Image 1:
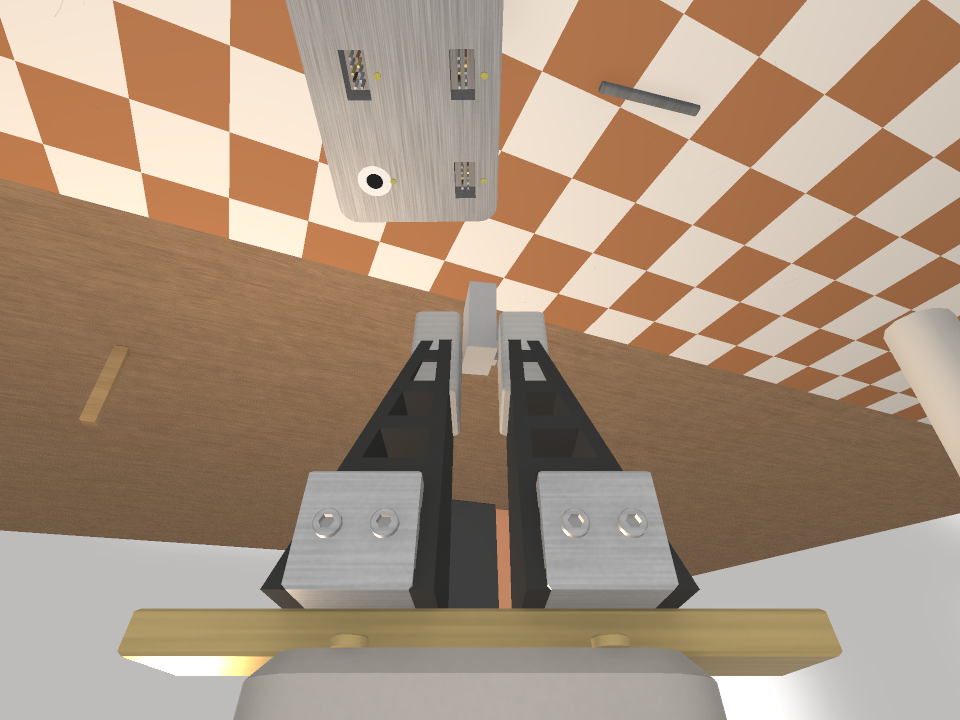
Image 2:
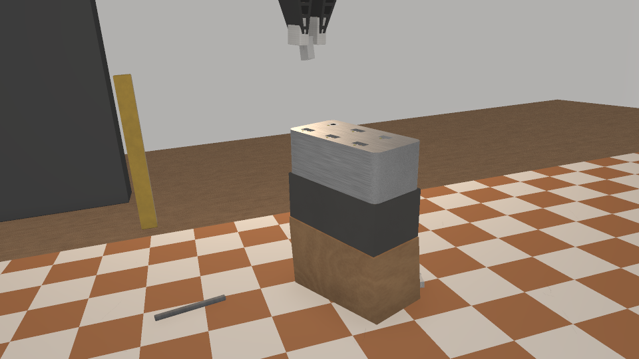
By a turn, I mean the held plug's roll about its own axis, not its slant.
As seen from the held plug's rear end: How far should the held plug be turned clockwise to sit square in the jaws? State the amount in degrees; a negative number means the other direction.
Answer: -8
